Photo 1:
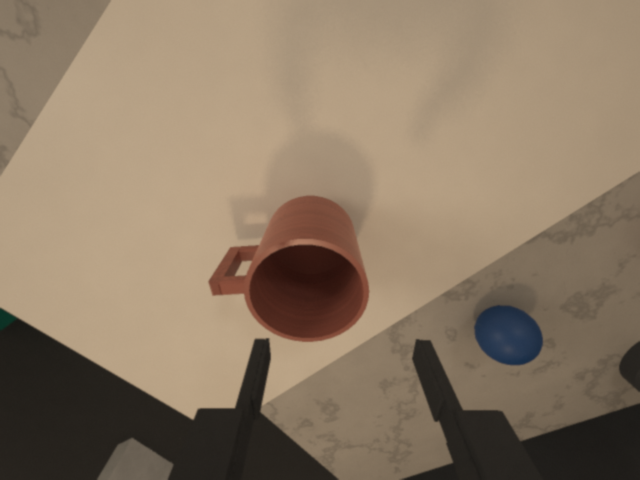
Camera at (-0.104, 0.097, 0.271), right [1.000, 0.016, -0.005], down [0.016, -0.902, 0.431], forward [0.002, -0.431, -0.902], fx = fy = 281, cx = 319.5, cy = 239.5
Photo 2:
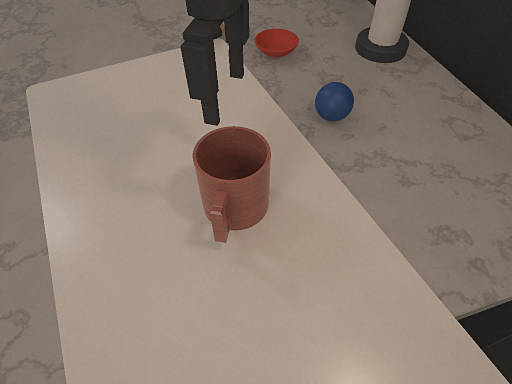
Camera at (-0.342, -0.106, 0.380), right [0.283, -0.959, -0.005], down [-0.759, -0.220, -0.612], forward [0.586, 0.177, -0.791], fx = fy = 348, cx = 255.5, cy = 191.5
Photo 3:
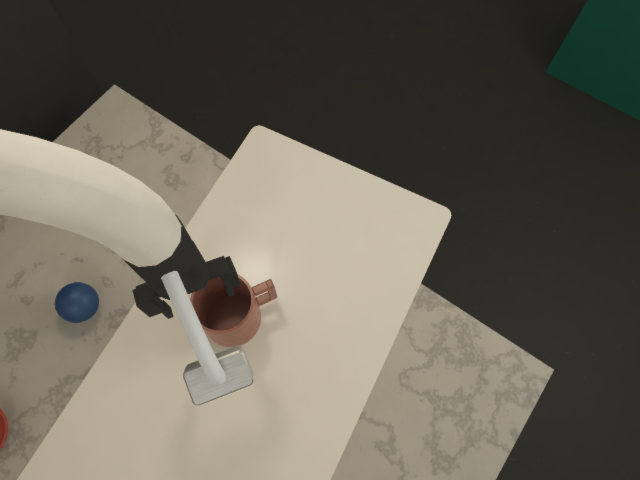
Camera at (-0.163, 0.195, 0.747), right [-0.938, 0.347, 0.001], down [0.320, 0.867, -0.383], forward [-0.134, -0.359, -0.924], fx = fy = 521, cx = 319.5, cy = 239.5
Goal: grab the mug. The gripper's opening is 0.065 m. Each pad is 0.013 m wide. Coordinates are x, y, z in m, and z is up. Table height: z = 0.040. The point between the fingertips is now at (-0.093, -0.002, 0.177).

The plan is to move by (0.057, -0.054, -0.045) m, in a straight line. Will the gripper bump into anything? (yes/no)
no
